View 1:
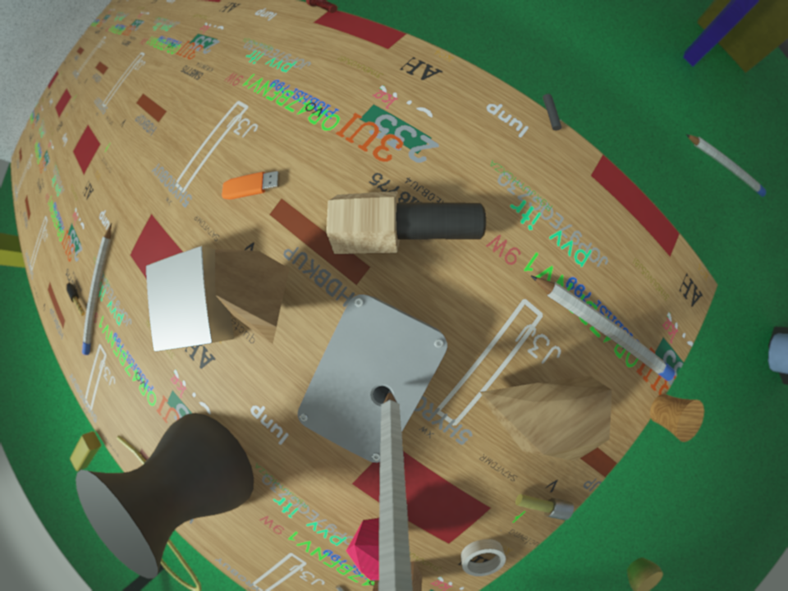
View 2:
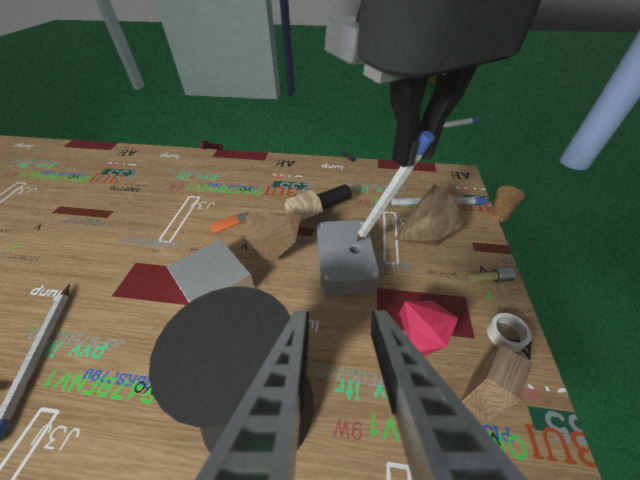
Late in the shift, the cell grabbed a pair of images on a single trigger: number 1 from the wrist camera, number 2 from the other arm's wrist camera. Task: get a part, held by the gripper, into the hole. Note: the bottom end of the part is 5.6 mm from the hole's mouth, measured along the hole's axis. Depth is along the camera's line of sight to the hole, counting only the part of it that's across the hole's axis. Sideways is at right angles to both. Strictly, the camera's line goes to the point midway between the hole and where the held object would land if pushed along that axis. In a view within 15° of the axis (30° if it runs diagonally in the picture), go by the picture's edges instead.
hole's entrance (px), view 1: (382, 395)
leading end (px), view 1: (390, 391)
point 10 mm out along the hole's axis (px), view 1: (379, 400)
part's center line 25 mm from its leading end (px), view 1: (391, 418)
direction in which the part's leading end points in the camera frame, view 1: [-0.03, -0.27, 0.96]
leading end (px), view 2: (357, 241)
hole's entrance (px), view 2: (355, 248)
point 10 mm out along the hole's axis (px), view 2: (355, 242)
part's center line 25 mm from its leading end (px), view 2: (365, 229)
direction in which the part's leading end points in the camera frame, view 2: [-0.24, 0.51, 0.82]
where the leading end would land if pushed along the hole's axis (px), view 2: (356, 244)
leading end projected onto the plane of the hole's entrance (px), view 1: (391, 388)
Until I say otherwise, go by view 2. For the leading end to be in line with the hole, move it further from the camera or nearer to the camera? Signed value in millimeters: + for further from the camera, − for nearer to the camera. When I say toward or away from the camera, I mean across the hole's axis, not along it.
-6.7
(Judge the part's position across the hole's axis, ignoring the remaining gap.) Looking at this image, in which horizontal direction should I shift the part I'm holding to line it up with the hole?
To the left.
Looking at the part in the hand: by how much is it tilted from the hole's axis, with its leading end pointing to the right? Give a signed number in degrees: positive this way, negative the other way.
-16
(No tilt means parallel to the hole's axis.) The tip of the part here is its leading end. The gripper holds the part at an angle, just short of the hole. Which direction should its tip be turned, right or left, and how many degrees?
Right, 16 degrees
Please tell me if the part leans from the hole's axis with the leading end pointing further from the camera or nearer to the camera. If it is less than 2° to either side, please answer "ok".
further
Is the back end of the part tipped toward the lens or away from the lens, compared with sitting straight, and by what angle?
Toward the lens, 9°
